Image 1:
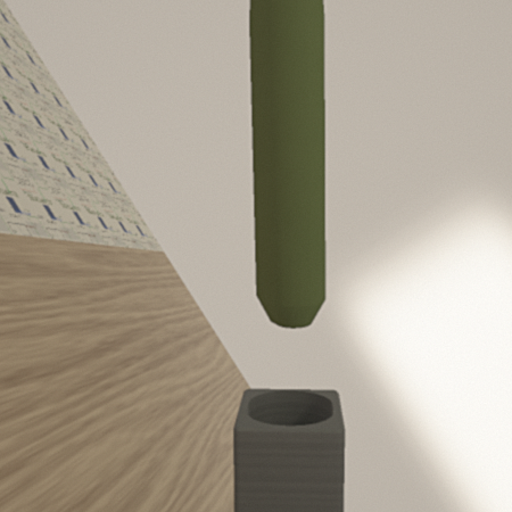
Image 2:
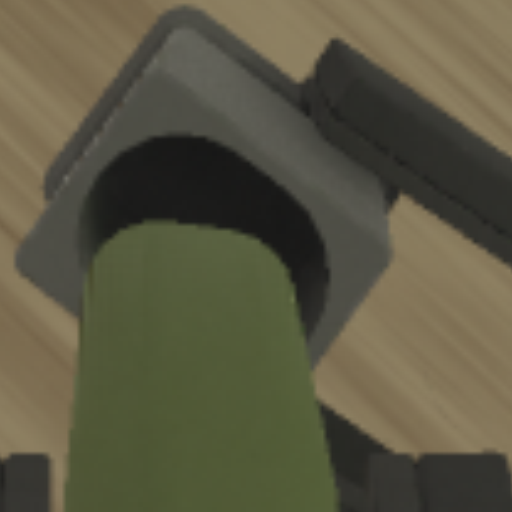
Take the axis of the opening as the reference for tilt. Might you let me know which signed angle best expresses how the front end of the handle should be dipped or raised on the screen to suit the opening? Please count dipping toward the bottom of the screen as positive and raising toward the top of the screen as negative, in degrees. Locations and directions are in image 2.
+4°

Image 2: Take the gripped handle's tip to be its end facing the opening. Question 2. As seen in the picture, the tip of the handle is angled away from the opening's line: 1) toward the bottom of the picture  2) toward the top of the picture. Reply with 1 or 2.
2

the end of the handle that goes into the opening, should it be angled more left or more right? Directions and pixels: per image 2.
right

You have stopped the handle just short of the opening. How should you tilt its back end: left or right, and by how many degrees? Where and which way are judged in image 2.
Left, 3°

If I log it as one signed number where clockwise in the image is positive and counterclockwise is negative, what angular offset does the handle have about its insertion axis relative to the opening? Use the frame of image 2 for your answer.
-29°

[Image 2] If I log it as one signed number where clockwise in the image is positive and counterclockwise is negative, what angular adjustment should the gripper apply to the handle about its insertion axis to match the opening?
29°

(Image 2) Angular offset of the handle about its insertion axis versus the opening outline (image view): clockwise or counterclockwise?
counterclockwise
